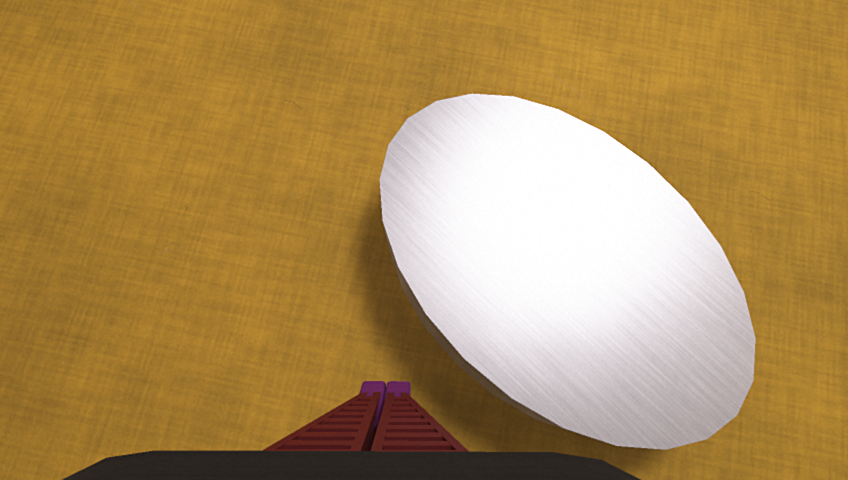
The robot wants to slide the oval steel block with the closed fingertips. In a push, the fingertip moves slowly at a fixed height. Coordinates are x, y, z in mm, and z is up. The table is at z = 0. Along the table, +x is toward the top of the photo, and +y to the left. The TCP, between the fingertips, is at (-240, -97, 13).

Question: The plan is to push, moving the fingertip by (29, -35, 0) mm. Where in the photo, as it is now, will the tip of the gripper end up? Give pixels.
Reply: (496, 317)

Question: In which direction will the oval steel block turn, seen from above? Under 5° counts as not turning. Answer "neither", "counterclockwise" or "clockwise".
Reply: neither

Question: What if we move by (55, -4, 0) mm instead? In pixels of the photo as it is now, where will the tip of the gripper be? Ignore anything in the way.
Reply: (402, 238)

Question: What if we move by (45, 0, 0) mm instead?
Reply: (388, 265)
